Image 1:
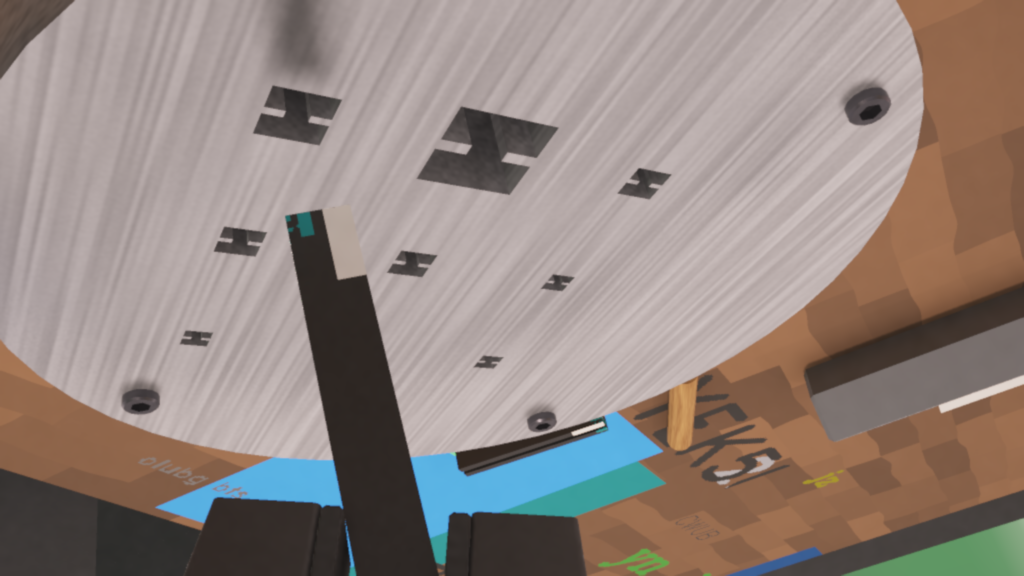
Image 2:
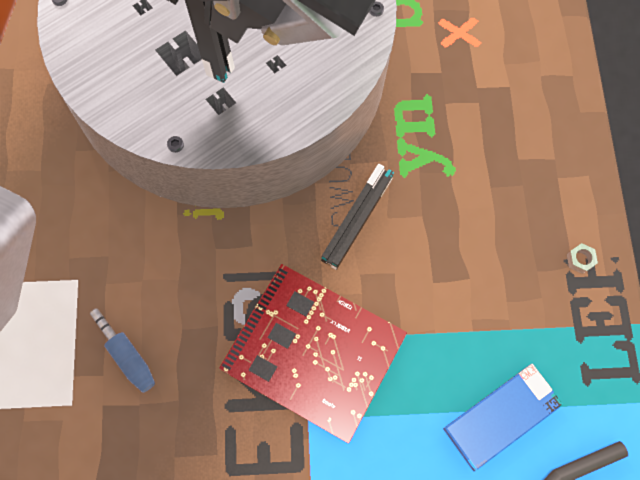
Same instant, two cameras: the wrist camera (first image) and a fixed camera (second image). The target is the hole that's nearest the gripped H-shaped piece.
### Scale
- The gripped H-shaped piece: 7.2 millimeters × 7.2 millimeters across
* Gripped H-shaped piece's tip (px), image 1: (319, 227)
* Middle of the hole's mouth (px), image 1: (297, 116)
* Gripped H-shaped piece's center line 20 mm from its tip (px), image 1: (354, 383)
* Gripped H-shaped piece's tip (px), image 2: (220, 71)
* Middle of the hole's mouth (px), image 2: (220, 101)
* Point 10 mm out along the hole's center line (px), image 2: (218, 87)
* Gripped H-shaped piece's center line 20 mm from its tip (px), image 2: (211, 35)
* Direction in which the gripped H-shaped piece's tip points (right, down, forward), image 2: [0.03, 0.38, 0.93]
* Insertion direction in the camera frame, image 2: [-0.03, 0.31, 0.95]
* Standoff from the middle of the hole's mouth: 13.2 mm
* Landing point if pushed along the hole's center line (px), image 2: (224, 90)
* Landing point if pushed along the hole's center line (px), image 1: (310, 139)
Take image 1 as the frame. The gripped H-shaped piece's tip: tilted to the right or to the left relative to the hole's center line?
Left
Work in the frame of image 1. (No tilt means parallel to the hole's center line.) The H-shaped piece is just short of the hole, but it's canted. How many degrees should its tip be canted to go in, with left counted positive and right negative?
-5°
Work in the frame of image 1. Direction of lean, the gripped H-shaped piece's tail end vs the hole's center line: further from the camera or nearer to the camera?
Further
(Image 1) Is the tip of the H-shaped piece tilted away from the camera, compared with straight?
No
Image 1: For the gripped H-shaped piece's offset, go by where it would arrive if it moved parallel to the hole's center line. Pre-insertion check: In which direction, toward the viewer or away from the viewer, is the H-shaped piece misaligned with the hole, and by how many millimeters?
Away from the viewer, 4.1 mm
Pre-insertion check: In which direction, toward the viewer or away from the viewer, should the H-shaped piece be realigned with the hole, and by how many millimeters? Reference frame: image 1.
Toward the viewer, 4.1 mm
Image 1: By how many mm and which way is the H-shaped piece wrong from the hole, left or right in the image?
1.2 mm right
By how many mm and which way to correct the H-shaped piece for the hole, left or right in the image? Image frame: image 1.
1.2 mm left
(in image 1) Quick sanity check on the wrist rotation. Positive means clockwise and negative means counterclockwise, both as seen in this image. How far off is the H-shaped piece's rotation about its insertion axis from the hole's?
-23°
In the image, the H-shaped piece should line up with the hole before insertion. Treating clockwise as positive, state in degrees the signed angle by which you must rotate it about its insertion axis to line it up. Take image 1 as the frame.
+23°
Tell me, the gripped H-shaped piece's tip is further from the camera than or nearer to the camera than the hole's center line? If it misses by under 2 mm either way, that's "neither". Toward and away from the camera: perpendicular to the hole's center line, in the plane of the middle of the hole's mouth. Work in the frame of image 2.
Further
